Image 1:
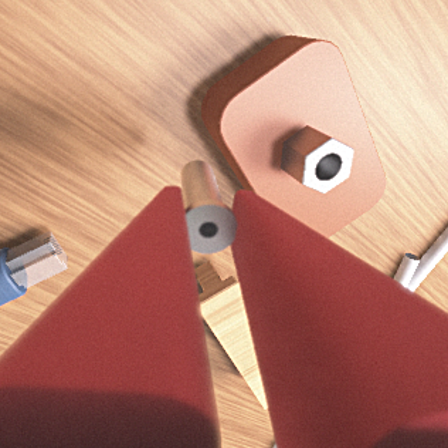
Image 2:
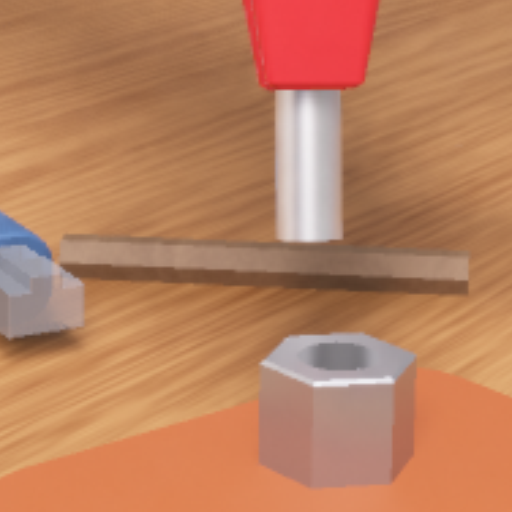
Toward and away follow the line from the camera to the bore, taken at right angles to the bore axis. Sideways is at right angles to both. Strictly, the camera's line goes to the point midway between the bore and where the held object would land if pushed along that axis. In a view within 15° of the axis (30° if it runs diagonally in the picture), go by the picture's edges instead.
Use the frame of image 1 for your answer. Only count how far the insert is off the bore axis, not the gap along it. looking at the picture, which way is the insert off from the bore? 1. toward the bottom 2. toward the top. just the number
1
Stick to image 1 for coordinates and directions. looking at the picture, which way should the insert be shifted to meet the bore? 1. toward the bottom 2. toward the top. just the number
2
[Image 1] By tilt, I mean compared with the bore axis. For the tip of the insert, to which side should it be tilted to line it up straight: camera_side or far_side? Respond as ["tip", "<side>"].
["tip", "camera_side"]
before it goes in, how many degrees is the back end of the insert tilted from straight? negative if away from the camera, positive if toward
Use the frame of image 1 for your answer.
+11°
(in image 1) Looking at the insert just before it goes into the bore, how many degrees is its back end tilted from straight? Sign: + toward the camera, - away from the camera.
+11°
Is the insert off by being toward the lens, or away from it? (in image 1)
Toward the lens, 31.9 mm.
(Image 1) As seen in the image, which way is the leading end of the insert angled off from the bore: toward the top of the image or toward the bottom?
top
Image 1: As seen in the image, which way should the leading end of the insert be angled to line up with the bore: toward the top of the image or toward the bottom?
bottom
